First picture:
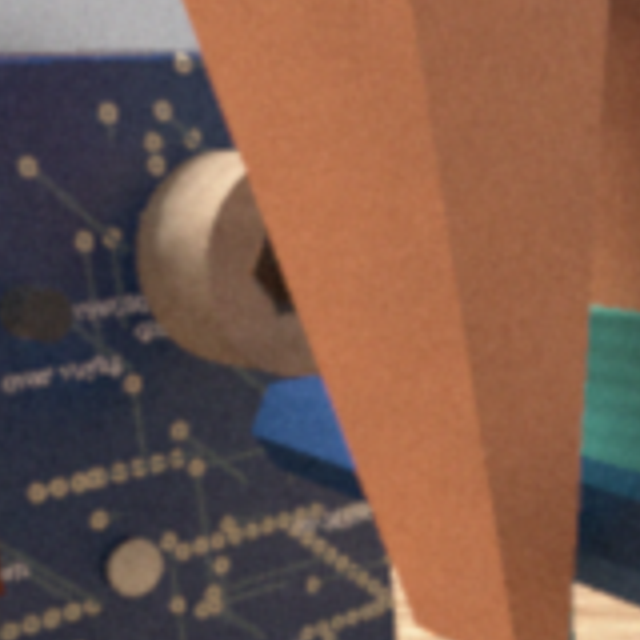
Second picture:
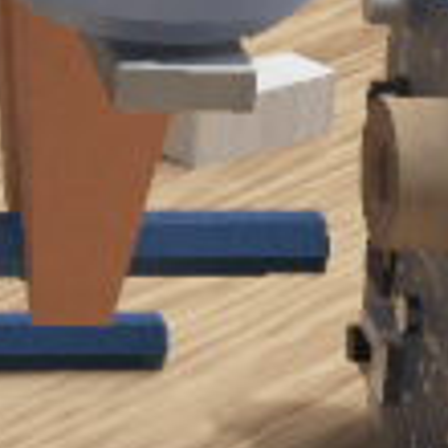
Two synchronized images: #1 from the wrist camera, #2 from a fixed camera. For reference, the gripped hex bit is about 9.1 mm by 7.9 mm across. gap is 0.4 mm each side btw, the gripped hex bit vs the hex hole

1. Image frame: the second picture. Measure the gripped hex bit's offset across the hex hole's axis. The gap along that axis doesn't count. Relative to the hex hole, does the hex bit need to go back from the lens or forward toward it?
Forward toward the lens, 10.9 mm.
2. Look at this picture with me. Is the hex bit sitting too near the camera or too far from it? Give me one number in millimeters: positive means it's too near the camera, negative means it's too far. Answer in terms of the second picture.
-10.9 mm
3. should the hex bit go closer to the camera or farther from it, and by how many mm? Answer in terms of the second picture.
closer to the camera, 10.9 mm
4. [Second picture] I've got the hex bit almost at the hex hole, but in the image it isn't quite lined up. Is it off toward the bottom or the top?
bottom
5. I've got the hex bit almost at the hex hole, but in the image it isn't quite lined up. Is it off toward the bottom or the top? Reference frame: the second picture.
bottom
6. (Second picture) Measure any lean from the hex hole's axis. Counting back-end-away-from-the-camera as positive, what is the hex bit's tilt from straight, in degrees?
2.5 degrees
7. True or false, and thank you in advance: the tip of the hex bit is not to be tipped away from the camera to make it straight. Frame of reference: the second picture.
False
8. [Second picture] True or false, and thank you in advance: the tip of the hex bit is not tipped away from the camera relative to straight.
True
